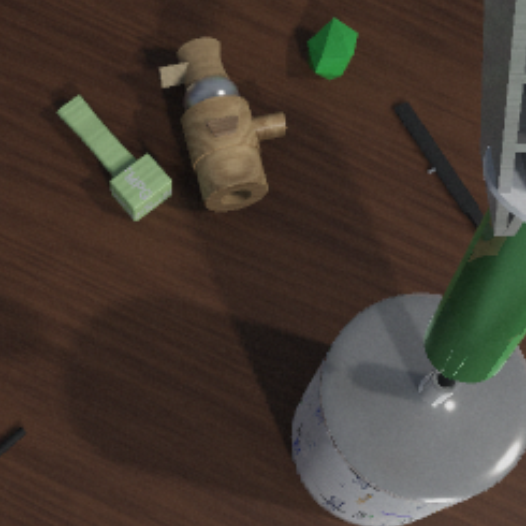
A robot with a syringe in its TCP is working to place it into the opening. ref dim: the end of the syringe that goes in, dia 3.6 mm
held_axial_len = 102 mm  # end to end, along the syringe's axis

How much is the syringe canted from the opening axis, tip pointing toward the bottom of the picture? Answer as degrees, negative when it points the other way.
+10
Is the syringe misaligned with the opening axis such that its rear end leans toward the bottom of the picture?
no
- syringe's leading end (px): [448, 372]
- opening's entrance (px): [446, 378]
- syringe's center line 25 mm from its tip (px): [478, 323]
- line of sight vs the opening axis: 20°
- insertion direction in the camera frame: [0.01, 0.27, 0.96]
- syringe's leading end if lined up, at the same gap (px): [453, 372]
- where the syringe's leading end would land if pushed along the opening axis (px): [441, 379]
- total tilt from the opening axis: 10°
